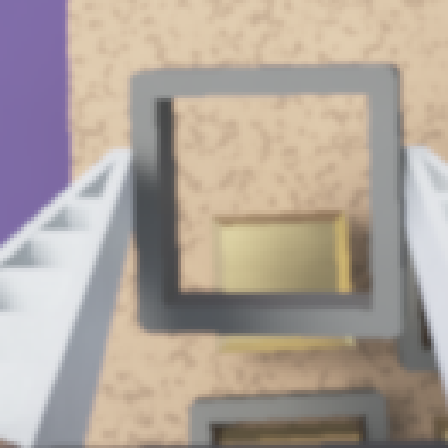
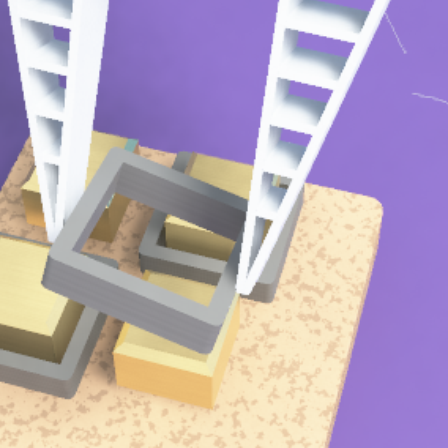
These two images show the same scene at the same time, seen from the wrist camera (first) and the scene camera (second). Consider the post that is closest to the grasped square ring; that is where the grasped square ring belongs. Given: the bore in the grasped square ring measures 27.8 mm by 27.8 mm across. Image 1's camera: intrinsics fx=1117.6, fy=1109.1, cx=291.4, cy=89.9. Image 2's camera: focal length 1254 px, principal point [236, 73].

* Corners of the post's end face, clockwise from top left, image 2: [150, 273], [229, 292], [205, 362], [123, 342]
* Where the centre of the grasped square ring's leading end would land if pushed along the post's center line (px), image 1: [275, 203]
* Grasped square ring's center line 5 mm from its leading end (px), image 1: [268, 198]
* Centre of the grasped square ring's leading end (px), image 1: [276, 192]
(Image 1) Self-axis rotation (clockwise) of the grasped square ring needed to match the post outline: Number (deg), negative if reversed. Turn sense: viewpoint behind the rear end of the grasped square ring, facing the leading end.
-2
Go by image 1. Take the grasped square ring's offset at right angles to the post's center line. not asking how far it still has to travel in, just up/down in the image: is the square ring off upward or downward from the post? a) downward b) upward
b
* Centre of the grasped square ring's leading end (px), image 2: [153, 260]
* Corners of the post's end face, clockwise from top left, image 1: [222, 227], [335, 221], [341, 335], [226, 341]
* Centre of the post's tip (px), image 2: [177, 316]
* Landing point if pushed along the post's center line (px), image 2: [161, 366]
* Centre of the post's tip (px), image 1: [281, 281]
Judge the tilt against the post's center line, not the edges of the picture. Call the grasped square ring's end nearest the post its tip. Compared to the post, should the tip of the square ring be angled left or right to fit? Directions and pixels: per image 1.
Left.
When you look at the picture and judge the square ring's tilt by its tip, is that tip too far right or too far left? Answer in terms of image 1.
The tip is too far right.
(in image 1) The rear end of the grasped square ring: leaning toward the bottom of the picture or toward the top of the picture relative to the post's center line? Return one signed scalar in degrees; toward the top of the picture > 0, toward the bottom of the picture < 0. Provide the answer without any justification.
-12
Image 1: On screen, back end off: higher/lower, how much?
Lower, 12°
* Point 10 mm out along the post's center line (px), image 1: [282, 283]
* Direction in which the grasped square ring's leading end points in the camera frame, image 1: [0.18, -0.06, 0.98]
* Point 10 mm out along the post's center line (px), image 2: [176, 292]
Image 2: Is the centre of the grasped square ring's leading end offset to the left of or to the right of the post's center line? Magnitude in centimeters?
0.43 cm left
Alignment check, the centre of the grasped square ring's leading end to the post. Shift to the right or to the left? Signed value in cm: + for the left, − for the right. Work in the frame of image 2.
-0.43
